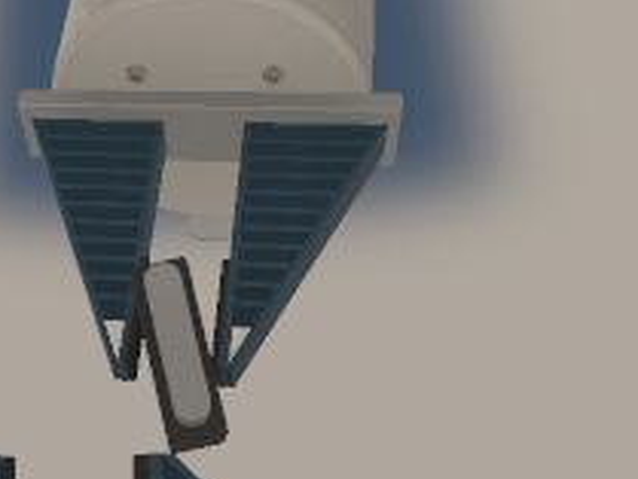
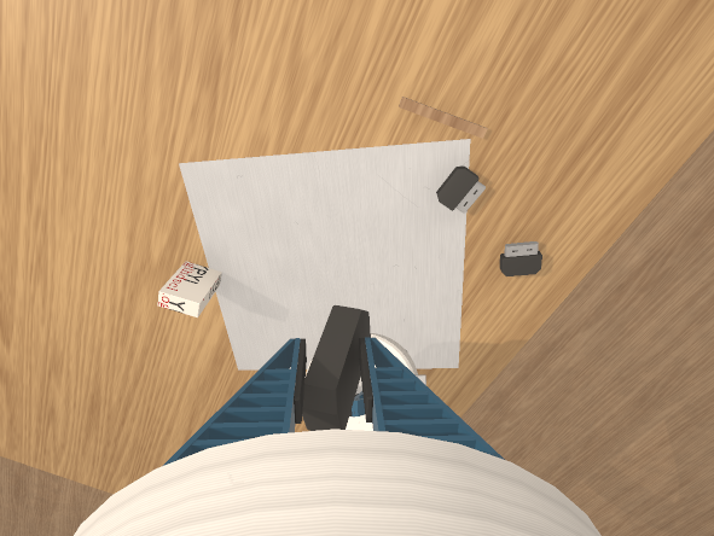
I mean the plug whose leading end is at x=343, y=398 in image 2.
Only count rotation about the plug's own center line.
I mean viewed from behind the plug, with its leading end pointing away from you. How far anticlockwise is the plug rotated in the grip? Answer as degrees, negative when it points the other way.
-18

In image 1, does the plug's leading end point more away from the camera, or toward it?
Toward
